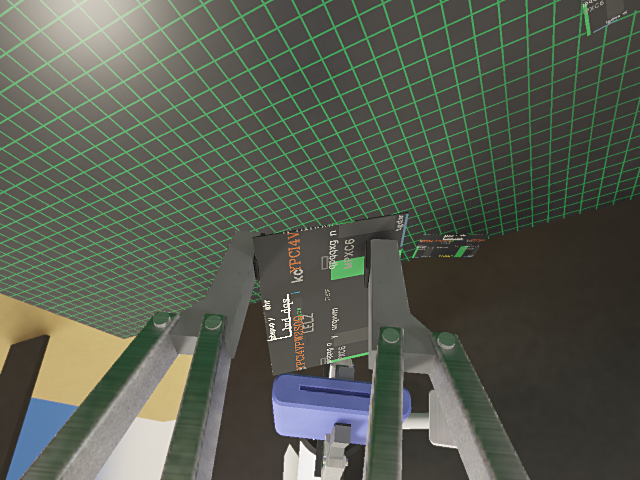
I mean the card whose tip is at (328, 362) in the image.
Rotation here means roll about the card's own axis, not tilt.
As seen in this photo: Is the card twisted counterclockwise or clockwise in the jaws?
counterclockwise
